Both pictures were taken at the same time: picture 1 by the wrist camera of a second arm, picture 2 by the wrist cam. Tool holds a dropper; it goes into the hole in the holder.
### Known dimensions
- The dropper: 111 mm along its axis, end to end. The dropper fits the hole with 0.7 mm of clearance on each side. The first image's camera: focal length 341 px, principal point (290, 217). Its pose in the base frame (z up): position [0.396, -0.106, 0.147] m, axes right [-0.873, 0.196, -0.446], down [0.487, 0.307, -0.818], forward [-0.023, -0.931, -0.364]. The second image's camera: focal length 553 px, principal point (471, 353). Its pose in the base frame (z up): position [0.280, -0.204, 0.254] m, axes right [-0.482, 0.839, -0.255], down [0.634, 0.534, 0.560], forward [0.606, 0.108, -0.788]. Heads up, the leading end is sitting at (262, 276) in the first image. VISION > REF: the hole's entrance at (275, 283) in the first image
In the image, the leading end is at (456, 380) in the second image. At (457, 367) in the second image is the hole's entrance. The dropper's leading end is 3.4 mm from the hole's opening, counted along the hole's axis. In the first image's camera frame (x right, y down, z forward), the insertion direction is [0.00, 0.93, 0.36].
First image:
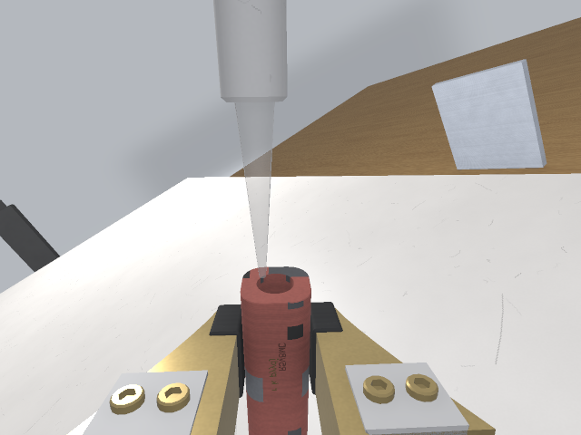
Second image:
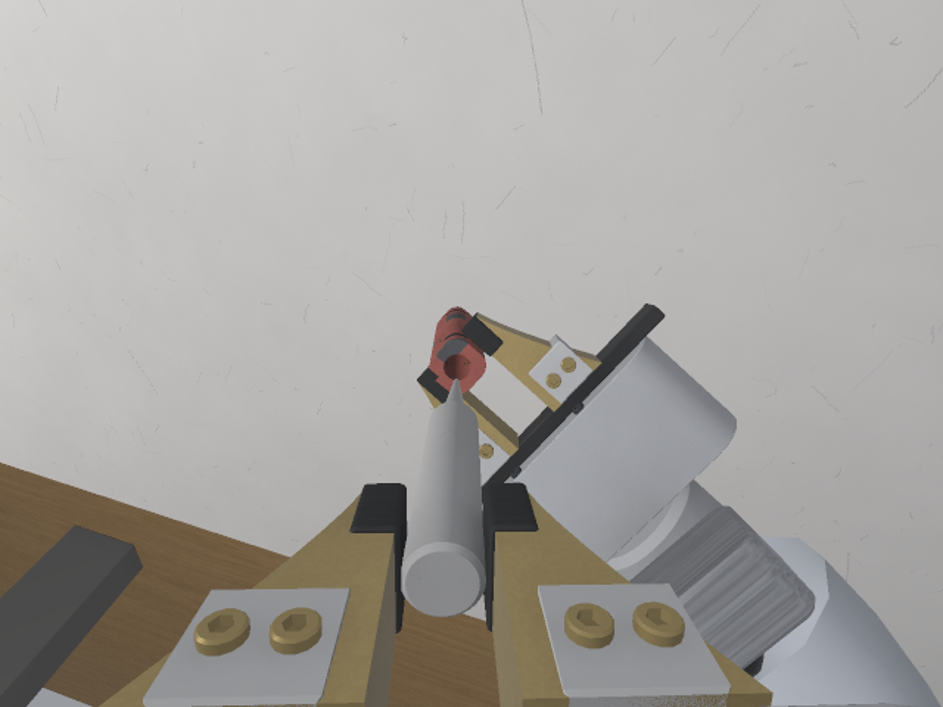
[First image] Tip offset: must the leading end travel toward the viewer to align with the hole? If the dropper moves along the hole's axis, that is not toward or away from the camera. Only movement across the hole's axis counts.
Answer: no
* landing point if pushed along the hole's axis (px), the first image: (262, 288)
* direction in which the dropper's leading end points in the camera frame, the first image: [0.01, 0.94, 0.34]
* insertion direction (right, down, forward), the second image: [-0.03, -0.24, 0.97]
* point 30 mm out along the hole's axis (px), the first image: (273, 169)
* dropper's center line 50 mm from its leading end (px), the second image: (452, 435)
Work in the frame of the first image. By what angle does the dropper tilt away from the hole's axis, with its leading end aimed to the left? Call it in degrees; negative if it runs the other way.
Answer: -1
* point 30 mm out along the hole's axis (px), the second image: (457, 393)
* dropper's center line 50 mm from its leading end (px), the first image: (252, 56)
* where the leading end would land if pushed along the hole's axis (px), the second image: (456, 378)
